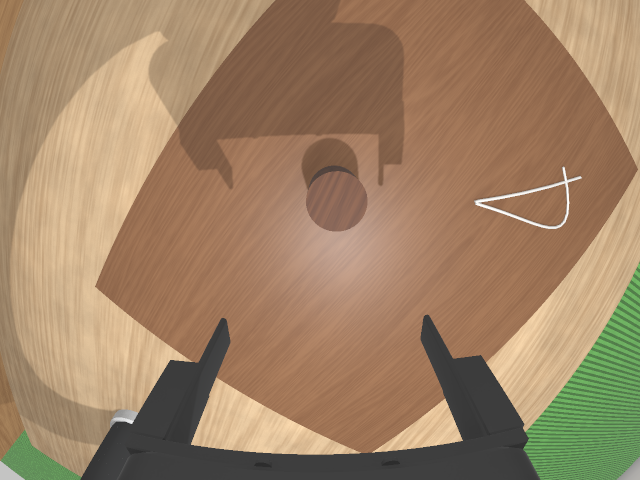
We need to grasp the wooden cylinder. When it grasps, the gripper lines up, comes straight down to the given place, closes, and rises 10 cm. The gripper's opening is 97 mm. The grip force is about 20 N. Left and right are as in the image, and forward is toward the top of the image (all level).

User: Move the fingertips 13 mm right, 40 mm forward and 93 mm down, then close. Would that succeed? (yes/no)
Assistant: no
